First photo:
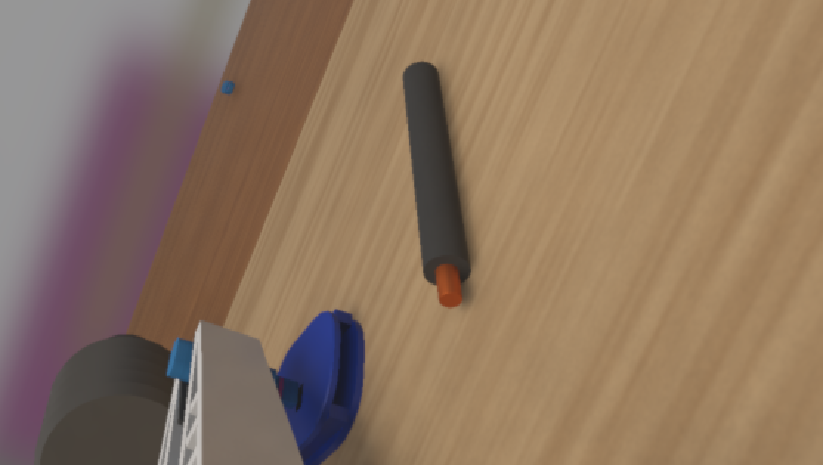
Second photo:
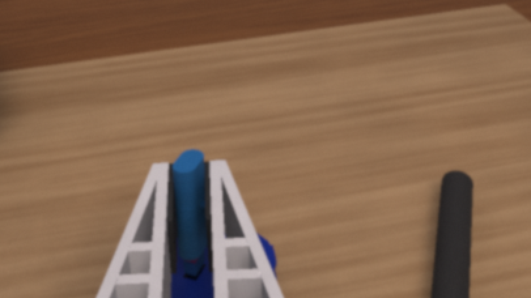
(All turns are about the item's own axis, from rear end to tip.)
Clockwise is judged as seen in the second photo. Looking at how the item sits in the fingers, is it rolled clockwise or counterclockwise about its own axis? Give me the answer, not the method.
clockwise
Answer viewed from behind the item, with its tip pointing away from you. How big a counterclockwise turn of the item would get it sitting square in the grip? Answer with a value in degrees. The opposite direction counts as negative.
25
